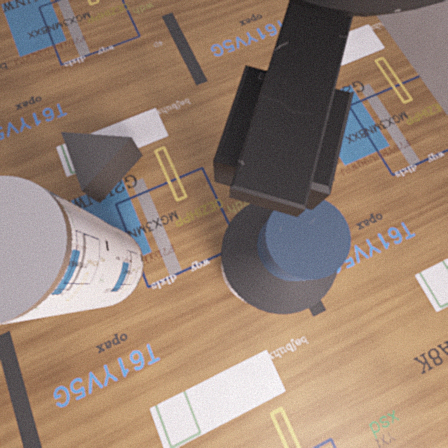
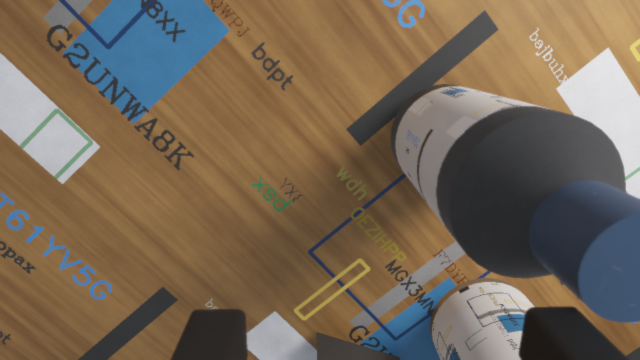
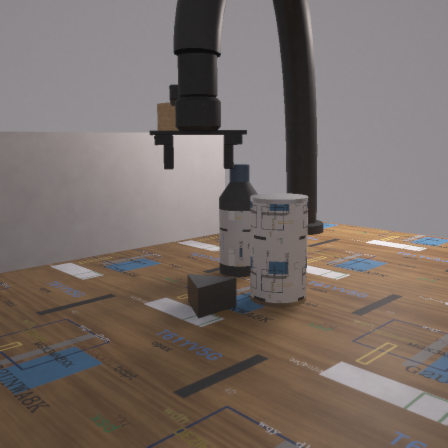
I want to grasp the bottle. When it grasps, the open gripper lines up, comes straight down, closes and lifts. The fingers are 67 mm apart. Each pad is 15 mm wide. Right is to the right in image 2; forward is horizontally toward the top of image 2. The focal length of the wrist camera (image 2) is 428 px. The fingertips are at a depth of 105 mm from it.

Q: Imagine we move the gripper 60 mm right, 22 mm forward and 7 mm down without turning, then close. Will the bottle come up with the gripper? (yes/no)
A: yes
